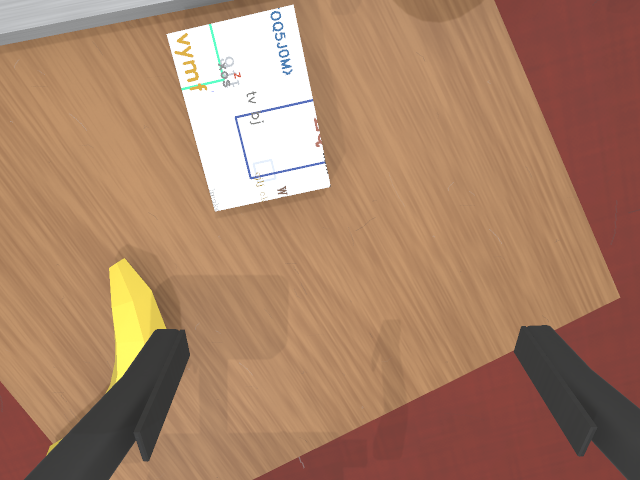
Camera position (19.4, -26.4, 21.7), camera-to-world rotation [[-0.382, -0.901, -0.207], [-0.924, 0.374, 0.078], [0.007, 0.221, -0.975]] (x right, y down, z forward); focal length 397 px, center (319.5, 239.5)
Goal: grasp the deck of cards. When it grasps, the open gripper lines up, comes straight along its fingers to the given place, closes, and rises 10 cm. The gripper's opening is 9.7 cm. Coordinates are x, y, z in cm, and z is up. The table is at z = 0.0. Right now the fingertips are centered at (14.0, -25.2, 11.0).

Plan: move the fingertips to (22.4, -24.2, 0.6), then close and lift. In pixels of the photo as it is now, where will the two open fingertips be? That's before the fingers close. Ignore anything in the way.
(158, 111) and (350, 110)

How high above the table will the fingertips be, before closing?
0.6 cm

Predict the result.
It's held firmly, and lifts cleanly.
